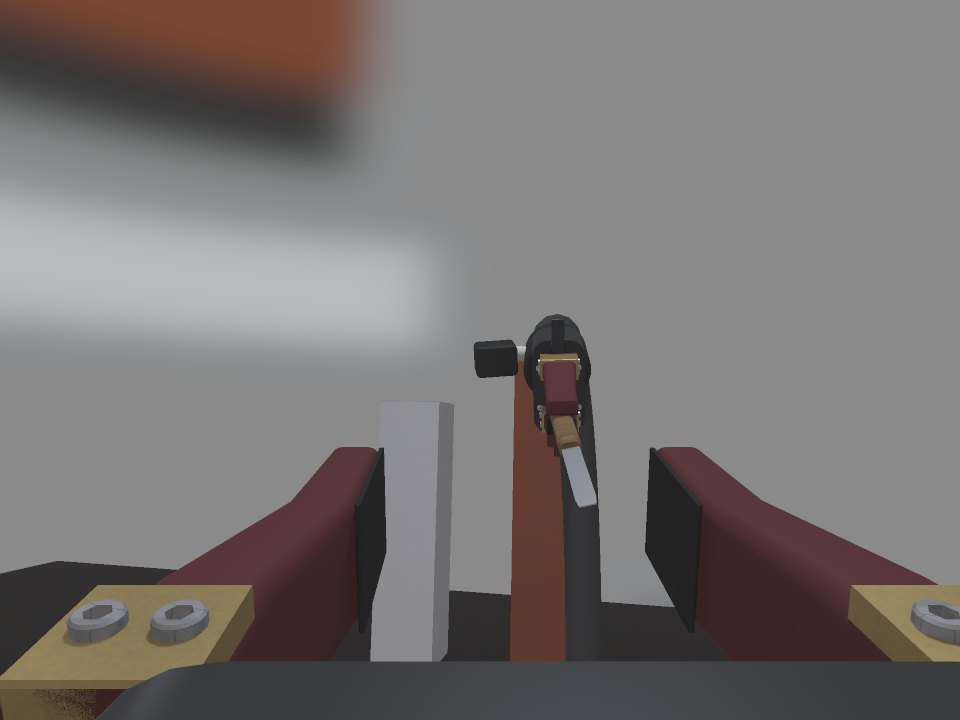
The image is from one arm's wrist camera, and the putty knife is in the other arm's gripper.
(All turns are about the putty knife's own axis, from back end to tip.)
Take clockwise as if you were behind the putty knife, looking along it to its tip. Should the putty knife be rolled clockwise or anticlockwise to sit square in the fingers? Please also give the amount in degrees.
10° anticlockwise

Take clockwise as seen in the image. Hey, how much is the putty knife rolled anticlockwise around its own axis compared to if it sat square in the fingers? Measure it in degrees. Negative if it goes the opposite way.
10
